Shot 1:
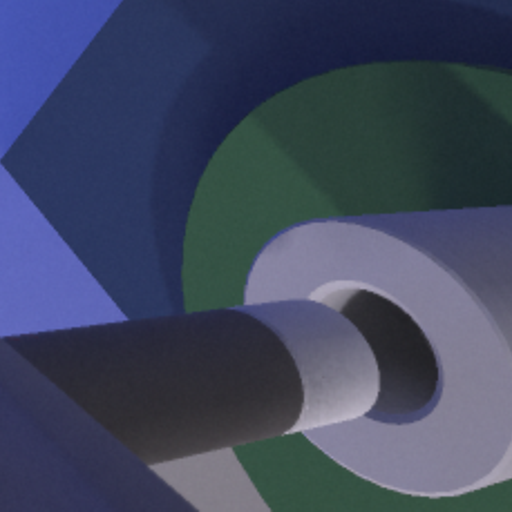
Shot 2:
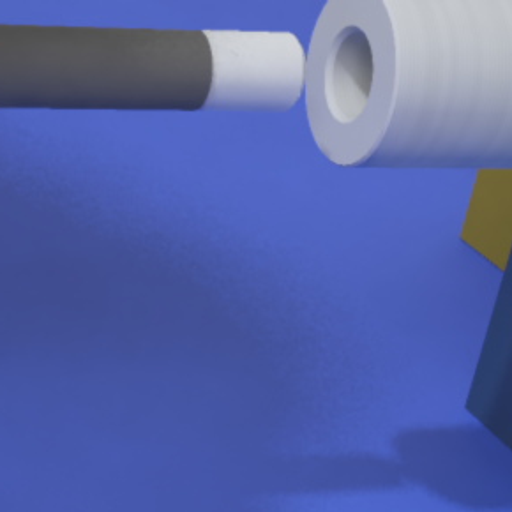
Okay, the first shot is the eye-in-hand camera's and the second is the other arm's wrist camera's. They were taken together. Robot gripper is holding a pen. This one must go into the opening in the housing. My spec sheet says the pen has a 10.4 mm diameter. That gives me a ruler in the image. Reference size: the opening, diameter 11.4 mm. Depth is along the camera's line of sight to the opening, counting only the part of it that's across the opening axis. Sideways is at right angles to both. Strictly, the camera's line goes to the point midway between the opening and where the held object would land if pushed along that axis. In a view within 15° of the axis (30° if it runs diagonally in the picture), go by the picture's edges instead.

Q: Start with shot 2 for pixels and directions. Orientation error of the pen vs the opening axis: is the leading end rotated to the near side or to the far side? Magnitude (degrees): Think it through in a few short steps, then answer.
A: Leading end at [290, 72]
30 mm back along its center line: [84, 68]
If it were straight, that would be at [84, 67]
The difference has a component of 0.4 px to the near side
At about 2.8 px/mm, that's 0.4 / 2.8 = 0.1 mm
Its tail end leans asin(0.1 / 30) = 0° that way
Final answer: 0 degrees
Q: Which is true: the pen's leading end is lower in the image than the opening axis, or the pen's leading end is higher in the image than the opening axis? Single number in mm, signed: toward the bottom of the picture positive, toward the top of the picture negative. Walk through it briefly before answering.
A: Leading end at [290, 72], opening at [348, 74]
Gap along the axis ≈ 8.7 mm
Pushed straight in, it lands at [347, 74]
Its miss has a component of 0.4 px toward the top of the picture
Scale that way ≈ 7.55 px/mm
Offset = 0.4 / 7.55 = 0.1 mm
Final answer: -0.1
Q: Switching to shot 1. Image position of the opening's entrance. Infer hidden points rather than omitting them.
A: [368, 350]
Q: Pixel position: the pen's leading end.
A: [324, 356]
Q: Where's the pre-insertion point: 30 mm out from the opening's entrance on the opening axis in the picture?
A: [197, 380]
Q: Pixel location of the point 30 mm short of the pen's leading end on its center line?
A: [139, 389]
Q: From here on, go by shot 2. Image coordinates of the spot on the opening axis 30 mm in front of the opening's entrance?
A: [146, 69]
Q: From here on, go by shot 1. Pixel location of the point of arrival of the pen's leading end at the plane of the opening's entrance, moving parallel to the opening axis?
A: [369, 349]
